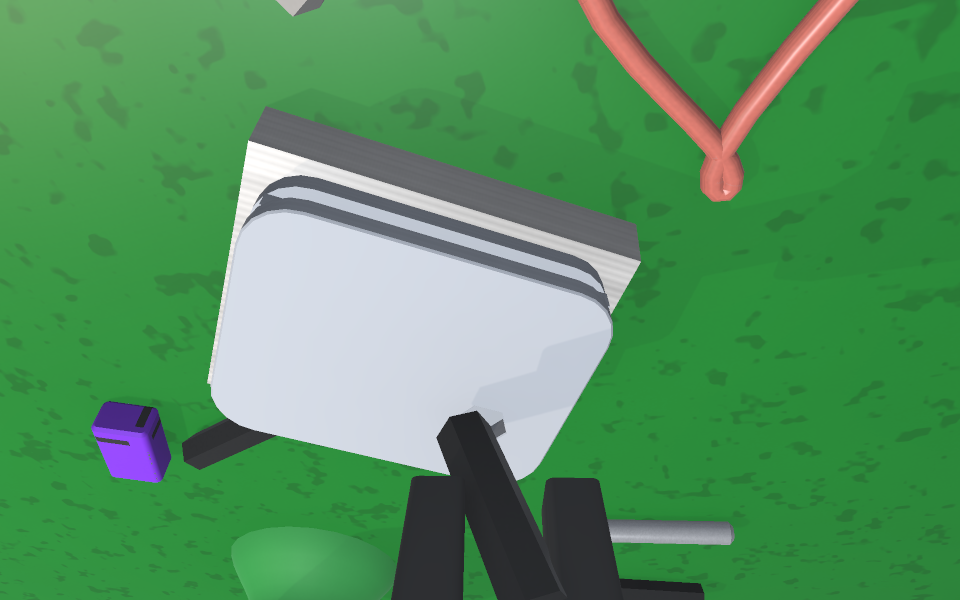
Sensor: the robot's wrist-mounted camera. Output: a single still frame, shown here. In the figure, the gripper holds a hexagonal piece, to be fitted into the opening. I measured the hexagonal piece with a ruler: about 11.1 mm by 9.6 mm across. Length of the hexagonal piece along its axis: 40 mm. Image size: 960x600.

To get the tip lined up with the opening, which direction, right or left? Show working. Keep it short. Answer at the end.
Tip at (463, 431), opening at (480, 426)
Gap along the axis ≈ 4.4 mm
Pushed straight in, it lands at (463, 415)
Its miss has a component of 16.3 px left
Scale that way ≈ 4.94 px/mm
Offset = 16.3 / 4.94 = 3.3 mm
Answer: Right
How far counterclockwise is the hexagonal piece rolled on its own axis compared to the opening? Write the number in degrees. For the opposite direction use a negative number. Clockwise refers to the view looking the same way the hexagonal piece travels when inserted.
19
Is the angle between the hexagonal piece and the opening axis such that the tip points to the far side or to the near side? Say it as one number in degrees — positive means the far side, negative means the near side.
1
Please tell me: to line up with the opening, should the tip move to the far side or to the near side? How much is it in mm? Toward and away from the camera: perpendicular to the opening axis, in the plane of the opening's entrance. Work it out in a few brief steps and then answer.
Tip at (463, 431), opening at (480, 426)
Gap along the axis ≈ 4.4 mm
Pushed straight in, it lands at (463, 415)
Its miss has a component of 10.9 px to the near side
Scale that way ≈ 3.52 px/mm
Offset = 10.9 / 3.52 = 3.1 mm
Answer: Far side, 3.1 mm
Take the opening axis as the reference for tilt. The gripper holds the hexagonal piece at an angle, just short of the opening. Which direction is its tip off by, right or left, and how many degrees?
Left, 18 degrees
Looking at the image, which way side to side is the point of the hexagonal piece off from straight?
Left
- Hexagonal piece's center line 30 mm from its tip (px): (517, 557)
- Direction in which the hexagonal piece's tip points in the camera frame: [-0.31, -0.54, 0.78]
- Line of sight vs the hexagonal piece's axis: 48°
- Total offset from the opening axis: 4.5 mm
